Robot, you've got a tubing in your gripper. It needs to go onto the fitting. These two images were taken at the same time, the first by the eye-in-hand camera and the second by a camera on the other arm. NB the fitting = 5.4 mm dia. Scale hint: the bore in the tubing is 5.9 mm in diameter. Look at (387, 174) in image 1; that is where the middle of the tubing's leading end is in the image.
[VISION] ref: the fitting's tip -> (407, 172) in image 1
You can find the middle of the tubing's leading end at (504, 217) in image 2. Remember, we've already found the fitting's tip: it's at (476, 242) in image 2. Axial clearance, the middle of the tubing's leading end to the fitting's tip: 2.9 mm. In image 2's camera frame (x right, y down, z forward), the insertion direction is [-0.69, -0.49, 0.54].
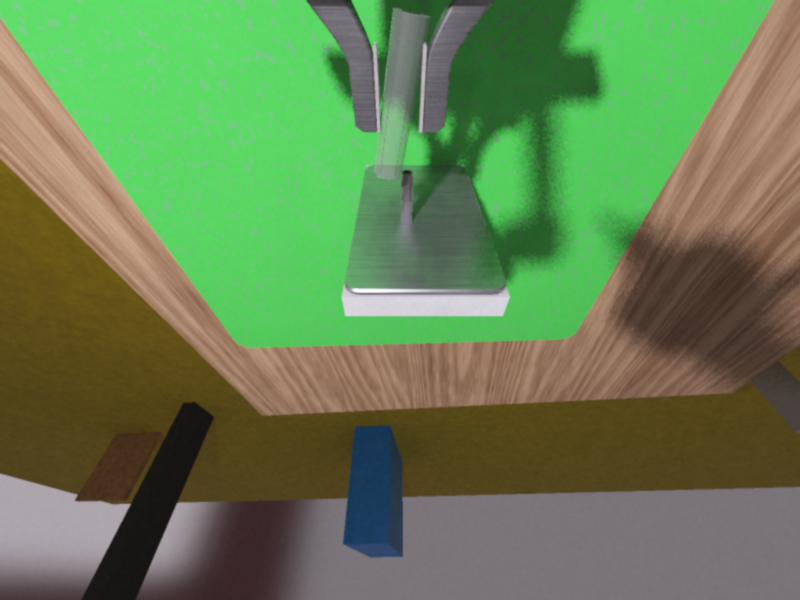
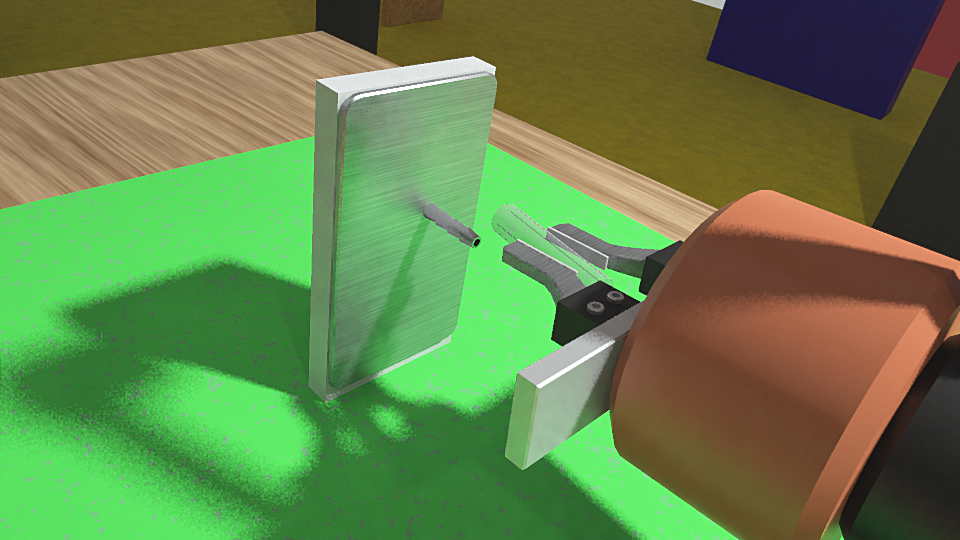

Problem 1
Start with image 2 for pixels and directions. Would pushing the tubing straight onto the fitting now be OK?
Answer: Not yet. Swing the tubing's tail end 5 degrees toward the top of the picture and 9 degrees away from the viewer, pivoting on its leading end. Shift the tubing 11 mm toward the bottom of the picture and 1 mm toward the viewer. Then push it straight on.
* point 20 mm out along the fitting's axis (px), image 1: (408, 116)
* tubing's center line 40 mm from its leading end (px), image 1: (408, 37)
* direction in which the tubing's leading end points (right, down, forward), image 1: [-0.17, 0.67, 0.72]
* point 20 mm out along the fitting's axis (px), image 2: (522, 273)
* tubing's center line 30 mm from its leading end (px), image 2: (564, 266)
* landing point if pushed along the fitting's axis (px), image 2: (497, 213)
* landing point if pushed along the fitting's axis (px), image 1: (387, 181)
